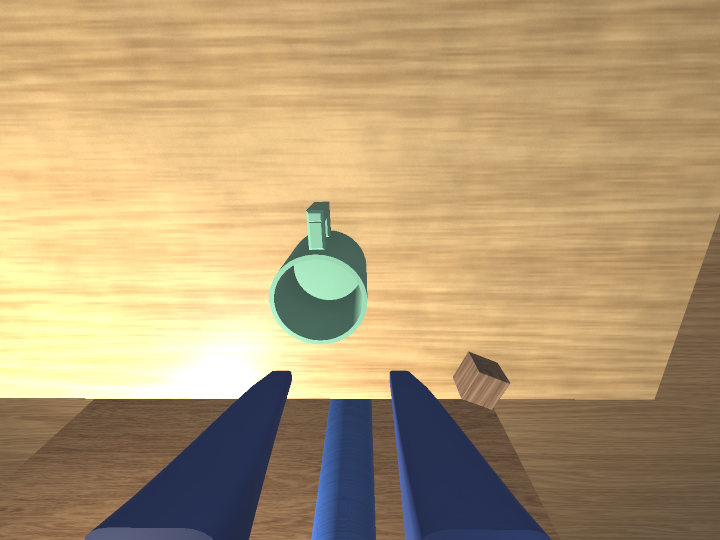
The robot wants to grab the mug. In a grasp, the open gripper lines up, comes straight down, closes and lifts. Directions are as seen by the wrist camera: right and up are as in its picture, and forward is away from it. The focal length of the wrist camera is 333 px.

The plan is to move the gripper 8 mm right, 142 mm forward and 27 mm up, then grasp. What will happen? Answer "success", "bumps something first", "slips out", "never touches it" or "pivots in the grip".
success
